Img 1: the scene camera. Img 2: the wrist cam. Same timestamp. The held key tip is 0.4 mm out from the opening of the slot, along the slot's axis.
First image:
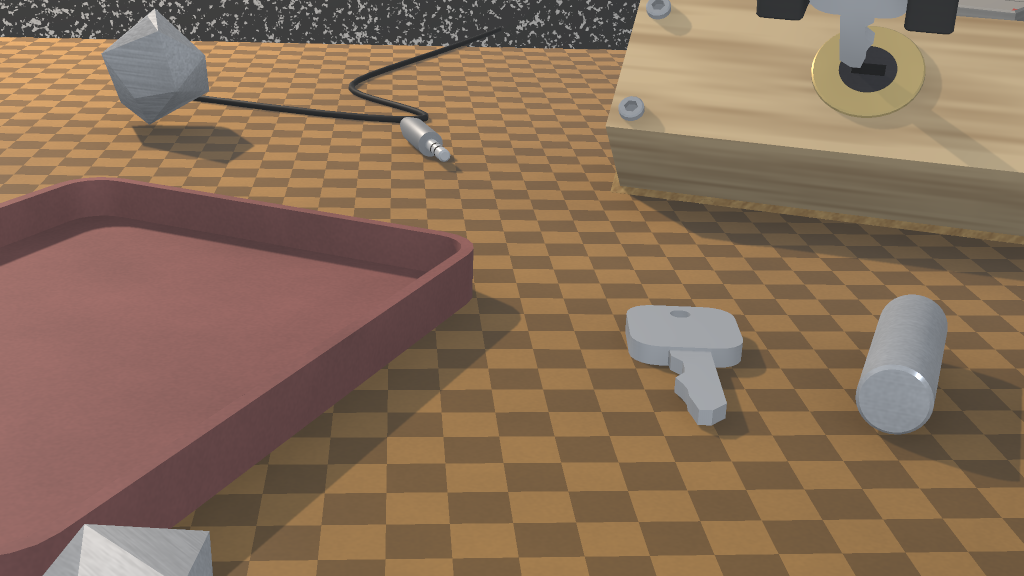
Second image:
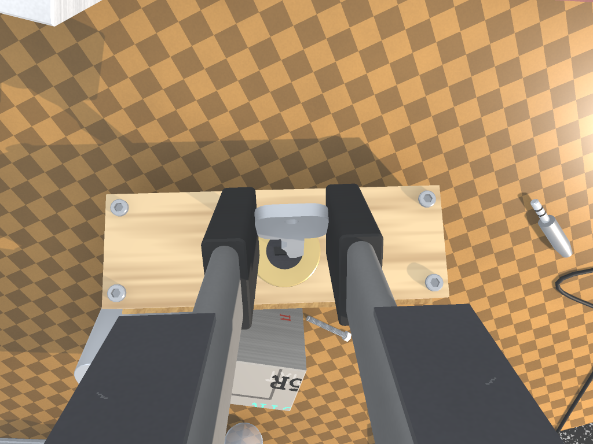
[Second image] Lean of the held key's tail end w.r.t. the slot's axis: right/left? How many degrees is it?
1 degree left

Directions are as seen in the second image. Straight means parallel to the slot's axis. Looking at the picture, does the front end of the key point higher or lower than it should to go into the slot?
lower

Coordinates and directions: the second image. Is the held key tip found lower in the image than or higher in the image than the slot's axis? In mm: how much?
1 mm lower

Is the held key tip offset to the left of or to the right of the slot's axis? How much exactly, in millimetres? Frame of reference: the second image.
3 mm right
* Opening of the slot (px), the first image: x=867, y=69
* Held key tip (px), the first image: x=856, y=62
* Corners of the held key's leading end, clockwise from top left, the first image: x=852, y=56, x=862, y=57, x=860, y=68, x=850, y=67
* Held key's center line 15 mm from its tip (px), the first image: x=857, y=31
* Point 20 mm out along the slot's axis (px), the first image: x=871, y=16
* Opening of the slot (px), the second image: x=284, y=250
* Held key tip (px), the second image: x=292, y=254
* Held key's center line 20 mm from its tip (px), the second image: x=292, y=238
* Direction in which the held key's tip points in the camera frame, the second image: [0.00, 0.33, 0.95]
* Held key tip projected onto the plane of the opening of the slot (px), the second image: x=292, y=254
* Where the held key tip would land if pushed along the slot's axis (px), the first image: x=856, y=63

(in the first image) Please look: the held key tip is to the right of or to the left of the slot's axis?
Left
